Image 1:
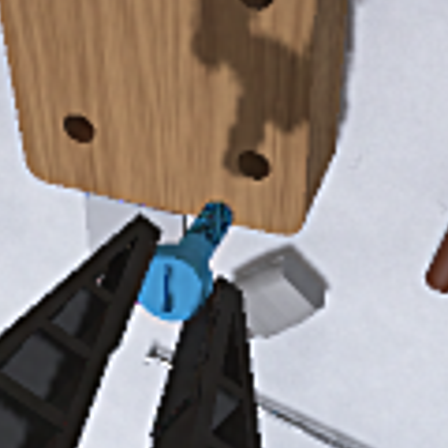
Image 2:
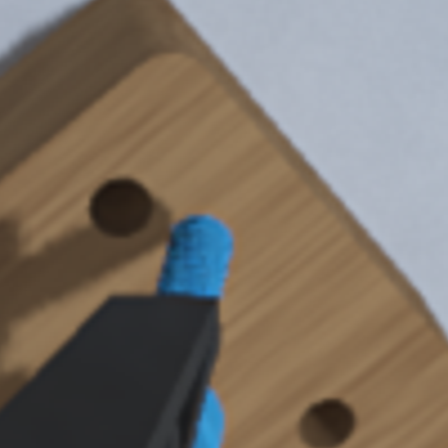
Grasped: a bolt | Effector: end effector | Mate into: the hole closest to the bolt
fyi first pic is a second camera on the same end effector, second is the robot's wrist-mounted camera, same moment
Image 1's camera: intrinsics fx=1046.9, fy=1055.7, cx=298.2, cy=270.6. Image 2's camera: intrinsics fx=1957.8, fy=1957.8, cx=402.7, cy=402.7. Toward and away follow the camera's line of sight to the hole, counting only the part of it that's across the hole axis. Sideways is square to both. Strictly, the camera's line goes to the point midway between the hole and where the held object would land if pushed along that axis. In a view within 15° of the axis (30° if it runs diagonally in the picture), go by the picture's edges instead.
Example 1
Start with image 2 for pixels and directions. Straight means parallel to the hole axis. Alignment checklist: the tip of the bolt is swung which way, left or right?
right
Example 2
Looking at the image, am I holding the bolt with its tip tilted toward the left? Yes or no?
No
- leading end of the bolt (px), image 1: [217, 215]
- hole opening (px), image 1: [253, 165]
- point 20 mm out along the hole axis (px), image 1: [216, 235]
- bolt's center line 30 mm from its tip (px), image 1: [172, 283]
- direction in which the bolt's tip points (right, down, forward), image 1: [0.16, -0.39, 0.91]
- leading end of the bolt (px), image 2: [202, 239]
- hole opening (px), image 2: [121, 207]
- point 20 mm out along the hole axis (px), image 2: [155, 297]
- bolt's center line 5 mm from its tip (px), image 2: [194, 268]
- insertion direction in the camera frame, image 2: [-0.27, -0.48, 0.83]
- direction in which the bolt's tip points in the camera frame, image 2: [0.06, -0.60, 0.80]
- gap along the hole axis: 10 mm
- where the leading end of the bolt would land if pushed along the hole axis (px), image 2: [184, 199]
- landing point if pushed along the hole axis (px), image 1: [235, 183]
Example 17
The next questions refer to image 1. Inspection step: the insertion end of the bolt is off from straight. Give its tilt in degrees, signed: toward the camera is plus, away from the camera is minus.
-20°
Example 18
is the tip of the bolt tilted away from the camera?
yes
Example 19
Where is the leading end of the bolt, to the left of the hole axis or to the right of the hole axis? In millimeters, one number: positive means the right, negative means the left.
-1
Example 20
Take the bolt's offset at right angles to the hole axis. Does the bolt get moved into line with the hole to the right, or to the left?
right
